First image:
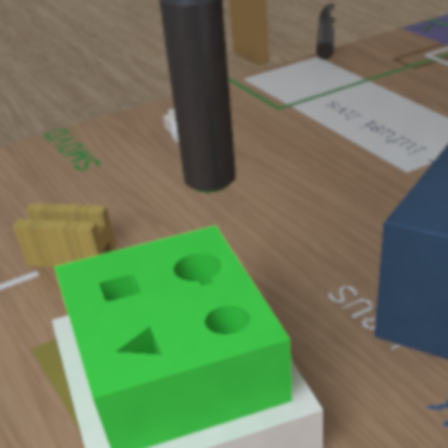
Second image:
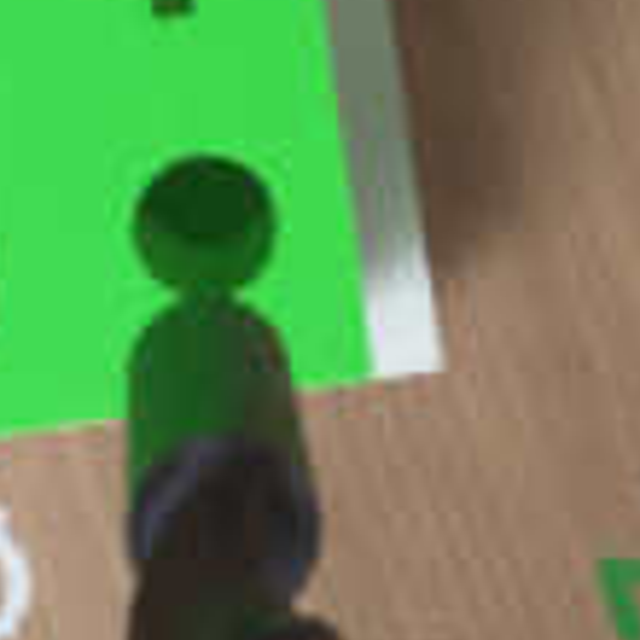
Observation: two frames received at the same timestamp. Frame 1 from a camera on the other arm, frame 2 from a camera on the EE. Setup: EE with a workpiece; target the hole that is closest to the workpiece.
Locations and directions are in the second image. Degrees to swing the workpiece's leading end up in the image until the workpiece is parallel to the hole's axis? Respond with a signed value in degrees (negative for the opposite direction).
1
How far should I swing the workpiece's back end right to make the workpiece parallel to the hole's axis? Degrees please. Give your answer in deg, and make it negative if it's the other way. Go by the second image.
-1
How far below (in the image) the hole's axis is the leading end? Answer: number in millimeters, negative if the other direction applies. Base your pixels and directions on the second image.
1.4
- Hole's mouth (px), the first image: x=227, y=319
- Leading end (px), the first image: x=210, y=182
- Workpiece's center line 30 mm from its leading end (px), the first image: x=194, y=36
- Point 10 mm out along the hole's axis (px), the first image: x=223, y=289
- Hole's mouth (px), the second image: x=205, y=227
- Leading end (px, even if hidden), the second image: x=208, y=372
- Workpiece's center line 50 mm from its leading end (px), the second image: x=230, y=604
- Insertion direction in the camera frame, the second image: [-0.03, 0.00, 1.00]
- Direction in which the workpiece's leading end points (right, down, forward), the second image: [-0.05, 0.01, 1.00]
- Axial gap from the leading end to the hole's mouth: 40.7 mm
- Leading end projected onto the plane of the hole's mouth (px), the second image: x=205, y=243
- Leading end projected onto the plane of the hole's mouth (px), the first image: x=228, y=322
